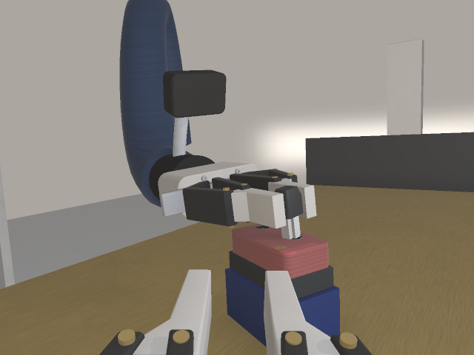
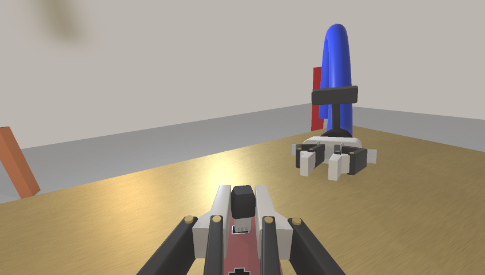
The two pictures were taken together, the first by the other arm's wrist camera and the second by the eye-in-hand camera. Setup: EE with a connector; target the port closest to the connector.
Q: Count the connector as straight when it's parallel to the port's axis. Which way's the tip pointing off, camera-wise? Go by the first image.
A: Away from the camera.
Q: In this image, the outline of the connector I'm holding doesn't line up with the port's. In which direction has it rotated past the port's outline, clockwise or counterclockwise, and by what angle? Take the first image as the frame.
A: Counterclockwise, 12°.
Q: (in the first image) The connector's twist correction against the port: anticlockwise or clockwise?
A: The twist correction is clockwise.
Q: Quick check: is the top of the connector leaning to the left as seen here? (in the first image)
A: Yes.
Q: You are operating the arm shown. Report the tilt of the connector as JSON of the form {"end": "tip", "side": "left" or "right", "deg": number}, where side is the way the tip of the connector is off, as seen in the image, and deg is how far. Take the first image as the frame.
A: {"end": "tip", "side": "right", "deg": 4}
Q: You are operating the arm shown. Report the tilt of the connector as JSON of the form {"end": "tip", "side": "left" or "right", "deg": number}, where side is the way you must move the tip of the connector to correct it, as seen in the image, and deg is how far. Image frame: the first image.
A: {"end": "tip", "side": "left", "deg": 4}
